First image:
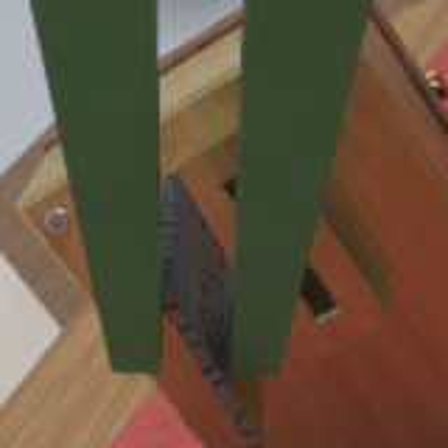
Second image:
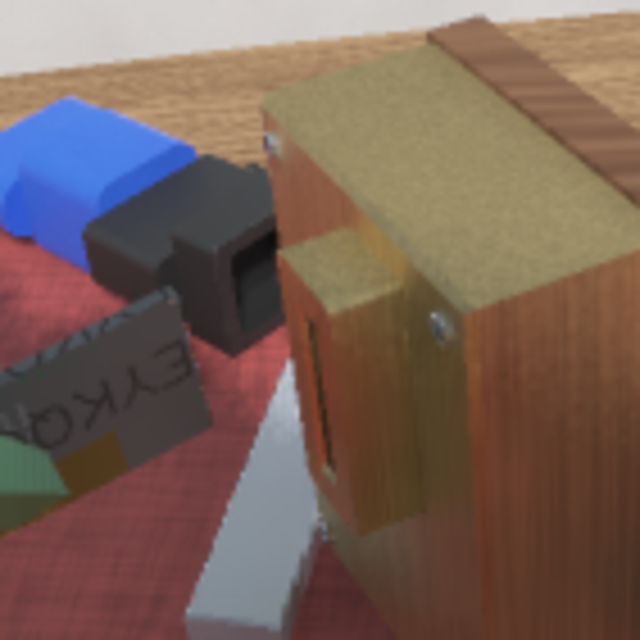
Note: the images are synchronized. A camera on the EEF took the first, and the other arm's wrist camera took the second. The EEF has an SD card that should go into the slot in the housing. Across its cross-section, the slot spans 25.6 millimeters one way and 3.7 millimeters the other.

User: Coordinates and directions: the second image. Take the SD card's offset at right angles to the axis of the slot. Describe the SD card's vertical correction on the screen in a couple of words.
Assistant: Move it down
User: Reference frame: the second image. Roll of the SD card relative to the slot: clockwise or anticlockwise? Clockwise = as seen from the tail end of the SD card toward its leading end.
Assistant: Clockwise
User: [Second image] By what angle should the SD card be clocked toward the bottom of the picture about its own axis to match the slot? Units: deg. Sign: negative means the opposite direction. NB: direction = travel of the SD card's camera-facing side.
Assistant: -8
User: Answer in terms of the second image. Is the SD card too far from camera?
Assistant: No
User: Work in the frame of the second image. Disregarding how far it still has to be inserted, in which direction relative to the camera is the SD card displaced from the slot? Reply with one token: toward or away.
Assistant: toward
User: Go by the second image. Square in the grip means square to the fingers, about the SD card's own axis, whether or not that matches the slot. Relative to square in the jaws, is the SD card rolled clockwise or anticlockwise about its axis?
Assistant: Anticlockwise
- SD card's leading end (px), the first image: [211, 244]
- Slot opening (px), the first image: [280, 249]
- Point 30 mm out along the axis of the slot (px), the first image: [263, 349]
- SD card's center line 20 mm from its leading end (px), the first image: [212, 321]
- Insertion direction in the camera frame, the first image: [0.14, -0.49, 0.86]
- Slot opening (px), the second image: [317, 399]
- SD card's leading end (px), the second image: [192, 358]
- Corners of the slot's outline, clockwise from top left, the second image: [300, 311], [312, 326], [333, 481], [322, 465]
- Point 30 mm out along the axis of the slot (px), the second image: [98, 481]
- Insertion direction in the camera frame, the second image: [0.88, -0.33, 0.34]
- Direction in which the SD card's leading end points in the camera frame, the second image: [0.83, -0.45, 0.33]
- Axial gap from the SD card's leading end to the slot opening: 14.3 mm
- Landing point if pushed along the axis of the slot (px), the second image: [298, 320]
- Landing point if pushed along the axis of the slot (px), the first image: [223, 203]
